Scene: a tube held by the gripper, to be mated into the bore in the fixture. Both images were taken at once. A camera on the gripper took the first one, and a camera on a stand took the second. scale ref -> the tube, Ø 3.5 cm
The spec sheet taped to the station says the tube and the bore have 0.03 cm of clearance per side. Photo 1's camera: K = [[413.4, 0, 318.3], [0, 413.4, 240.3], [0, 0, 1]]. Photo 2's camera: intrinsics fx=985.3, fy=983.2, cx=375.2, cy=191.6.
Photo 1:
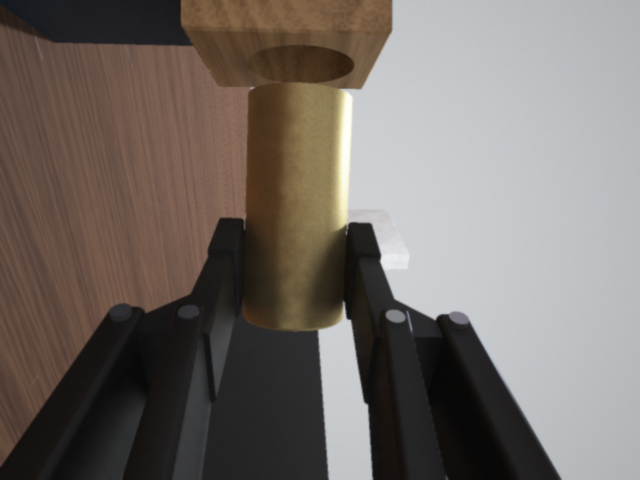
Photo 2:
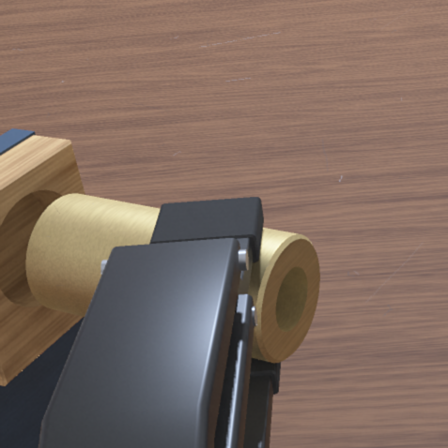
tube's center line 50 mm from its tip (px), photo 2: [211, 281]

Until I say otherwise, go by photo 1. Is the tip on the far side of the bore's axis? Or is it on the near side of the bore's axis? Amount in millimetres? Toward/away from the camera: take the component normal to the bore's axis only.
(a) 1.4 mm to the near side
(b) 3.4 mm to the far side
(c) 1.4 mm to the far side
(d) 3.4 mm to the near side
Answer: c

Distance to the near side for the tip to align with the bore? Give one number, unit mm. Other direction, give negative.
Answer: 1.4
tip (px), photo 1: [300, 98]

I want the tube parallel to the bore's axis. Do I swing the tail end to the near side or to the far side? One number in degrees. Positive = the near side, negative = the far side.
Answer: 1
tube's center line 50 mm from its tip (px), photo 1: [295, 245]
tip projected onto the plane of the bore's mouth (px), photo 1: [300, 68]
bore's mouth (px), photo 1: [300, 66]

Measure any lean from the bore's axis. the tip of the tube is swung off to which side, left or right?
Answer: right

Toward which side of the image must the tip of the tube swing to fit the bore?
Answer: Left
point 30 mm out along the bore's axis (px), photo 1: [300, 157]
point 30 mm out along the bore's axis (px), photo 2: [119, 263]
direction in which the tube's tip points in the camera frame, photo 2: [-0.91, -0.15, 0.38]
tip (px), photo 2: [68, 251]
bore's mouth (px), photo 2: [39, 248]
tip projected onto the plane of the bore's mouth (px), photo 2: [42, 246]

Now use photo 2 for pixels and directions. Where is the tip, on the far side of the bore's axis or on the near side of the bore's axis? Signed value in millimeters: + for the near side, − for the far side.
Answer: -1.2
